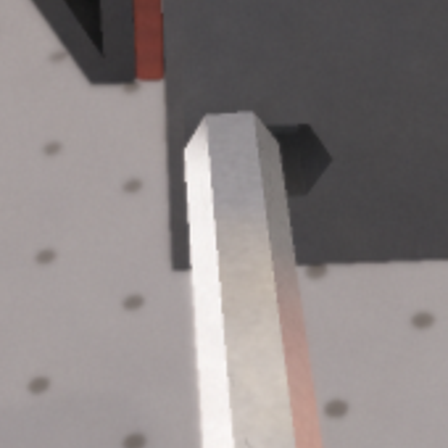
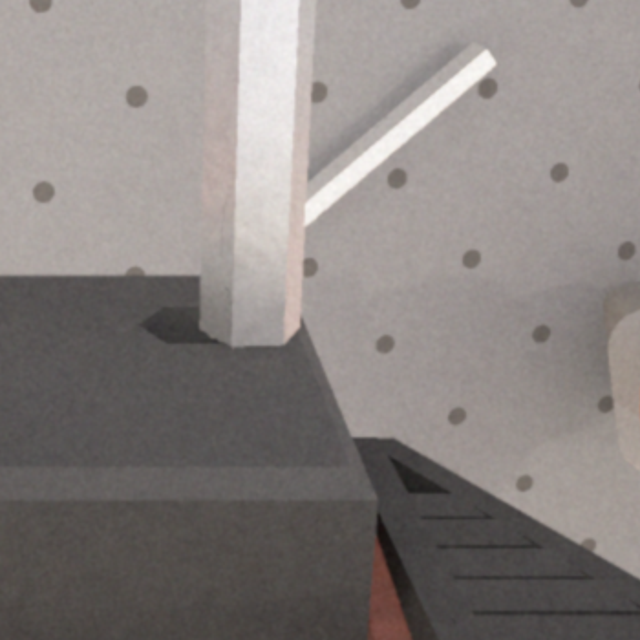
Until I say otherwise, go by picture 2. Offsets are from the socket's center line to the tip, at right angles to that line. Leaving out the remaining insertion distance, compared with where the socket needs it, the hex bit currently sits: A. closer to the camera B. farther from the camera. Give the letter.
A
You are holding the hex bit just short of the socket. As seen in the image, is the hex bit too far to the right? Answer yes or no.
Yes
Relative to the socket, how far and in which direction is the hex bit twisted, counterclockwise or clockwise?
It's twisted 3° counterclockwise.
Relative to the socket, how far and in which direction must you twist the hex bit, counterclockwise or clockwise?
Twist it 3° clockwise.
